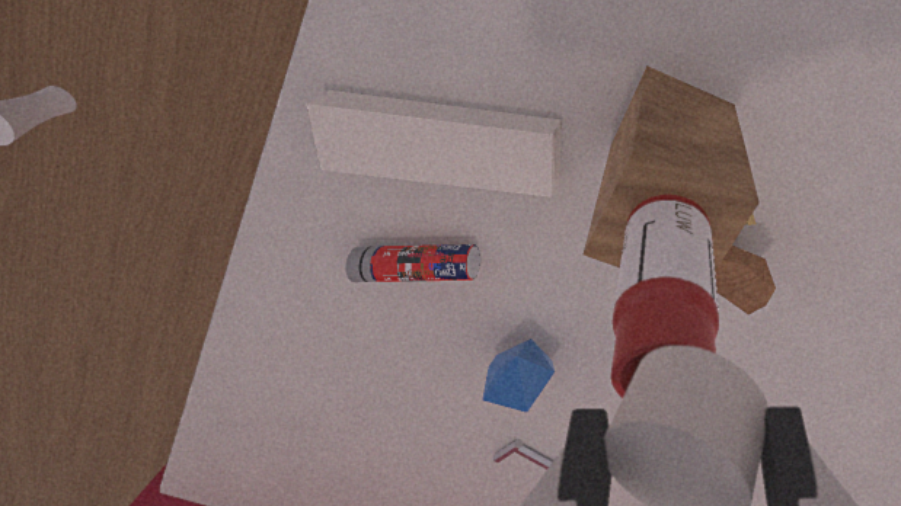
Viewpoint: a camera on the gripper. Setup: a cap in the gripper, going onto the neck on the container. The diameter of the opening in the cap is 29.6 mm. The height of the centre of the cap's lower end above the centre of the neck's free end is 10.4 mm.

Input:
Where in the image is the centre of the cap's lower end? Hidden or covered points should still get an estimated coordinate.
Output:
(700, 395)
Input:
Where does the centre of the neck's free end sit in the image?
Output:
(664, 380)
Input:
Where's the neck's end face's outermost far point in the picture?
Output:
(665, 412)
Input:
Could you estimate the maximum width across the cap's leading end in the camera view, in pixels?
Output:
140
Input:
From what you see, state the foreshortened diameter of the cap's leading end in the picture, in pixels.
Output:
85
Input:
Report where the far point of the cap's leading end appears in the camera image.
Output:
(699, 437)
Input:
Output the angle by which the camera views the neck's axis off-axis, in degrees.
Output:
52.4
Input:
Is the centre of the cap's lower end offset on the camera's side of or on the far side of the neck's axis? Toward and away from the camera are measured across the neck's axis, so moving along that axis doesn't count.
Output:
camera's side
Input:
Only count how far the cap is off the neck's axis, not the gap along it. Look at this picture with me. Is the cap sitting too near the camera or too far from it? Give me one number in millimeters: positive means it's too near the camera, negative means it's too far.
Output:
+7.9 mm
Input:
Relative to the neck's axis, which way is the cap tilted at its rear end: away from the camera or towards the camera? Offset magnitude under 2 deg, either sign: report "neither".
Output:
neither
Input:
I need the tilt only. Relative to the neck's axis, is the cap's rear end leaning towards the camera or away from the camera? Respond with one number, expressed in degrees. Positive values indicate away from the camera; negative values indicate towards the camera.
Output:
-0.3
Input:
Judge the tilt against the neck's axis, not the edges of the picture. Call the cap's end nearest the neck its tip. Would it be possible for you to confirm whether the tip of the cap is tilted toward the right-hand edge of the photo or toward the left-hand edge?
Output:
It is tilted toward the right-hand edge.
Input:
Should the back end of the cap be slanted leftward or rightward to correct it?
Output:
It should be slanted rightward.
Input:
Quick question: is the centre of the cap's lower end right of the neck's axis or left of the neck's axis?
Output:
right
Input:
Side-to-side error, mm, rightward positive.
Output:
9.0 mm
